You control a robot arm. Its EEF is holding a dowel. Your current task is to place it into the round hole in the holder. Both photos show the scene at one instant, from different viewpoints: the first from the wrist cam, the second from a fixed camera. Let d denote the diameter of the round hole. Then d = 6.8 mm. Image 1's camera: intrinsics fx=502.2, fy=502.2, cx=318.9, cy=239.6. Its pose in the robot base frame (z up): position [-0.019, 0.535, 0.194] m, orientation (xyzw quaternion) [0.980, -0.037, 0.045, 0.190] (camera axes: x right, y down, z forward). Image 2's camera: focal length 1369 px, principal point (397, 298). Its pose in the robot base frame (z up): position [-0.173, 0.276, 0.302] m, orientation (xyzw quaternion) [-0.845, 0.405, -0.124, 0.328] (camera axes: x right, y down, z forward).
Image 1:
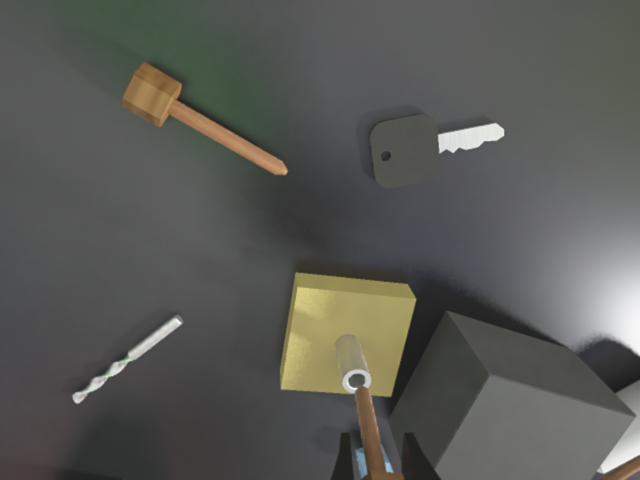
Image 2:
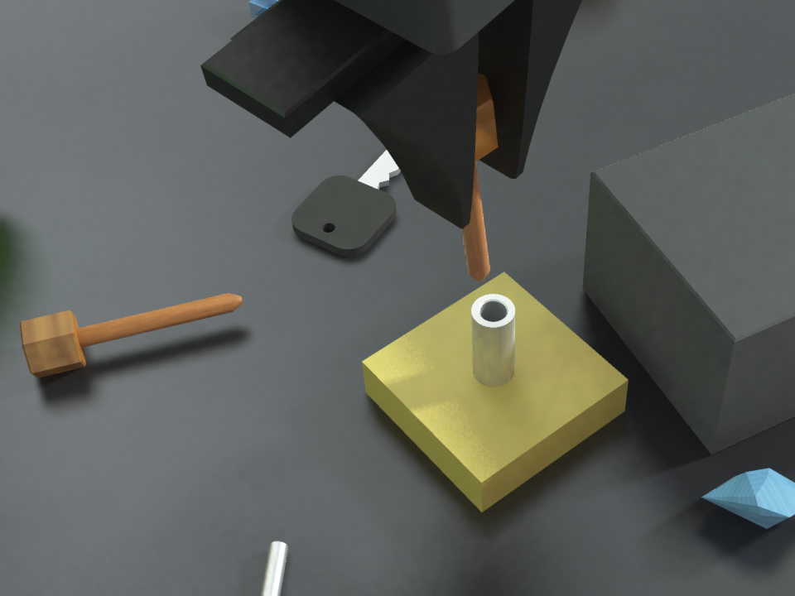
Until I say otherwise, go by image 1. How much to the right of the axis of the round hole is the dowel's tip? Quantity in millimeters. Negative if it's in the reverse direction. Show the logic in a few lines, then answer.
Tip at (361, 387), round hole at (356, 381)
Gap along the axis ≈ 9.1 mm
Pushed straight in, it lands at (357, 372)
Its miss has a component of 2.6 px to the right
Scale that way ≈ 2.63 px/mm
Offset = 2.6 / 2.63 = 1.0 mm
Answer: 1.0

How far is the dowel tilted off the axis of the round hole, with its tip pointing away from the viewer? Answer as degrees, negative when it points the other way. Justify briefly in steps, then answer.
If it were straight, the dowel would be seen about 39° from end-on
It's seen about 36° from end-on
Its rear end leans 39 - 36 = 3° toward the viewer, so its tip points away from the viewer
Answer: 3

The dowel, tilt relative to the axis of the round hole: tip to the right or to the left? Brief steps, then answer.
Tip at (361, 387)
30 mm back along its center line: (372, 447)
If it were straight, that would be at (378, 450)
The difference has a component of 5.5 px to the left
At about 3.27 px/mm, that's 5.5 / 3.27 = 1.7 mm
Its rear end leans asin(1.7 / 30) = 3° that way, so its tip points to the right
Answer: right

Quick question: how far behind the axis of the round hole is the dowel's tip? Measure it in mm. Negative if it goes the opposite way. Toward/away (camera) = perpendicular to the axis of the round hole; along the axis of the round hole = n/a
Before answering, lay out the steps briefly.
Image 1: tip at (361, 387), round hole at (356, 381)
Image 2: tip at (479, 278), round hole at (493, 310)
Let g be the gap along the axis, d the offset away from image 1's camera, and s the offset to the right in image 1
s ≈ 1.0 mm
In image 1 it looks 2.4 mm out along the axis: 0.63 g + 0.78 d = 2.4
In image 2 it looks 7.9 mm out along the axis: 0.65 g - 0.34 d + 0.68 s = 7.9
Solving: g = 8.9 mm, d = -4.1 mm
Answer: -4.1
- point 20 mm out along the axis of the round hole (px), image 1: (366, 417)
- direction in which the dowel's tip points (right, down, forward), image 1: [-0.03, -0.33, 0.94]
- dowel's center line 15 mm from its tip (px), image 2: (474, 238)
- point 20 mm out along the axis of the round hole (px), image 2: (493, 256)
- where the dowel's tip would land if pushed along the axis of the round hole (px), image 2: (480, 302)
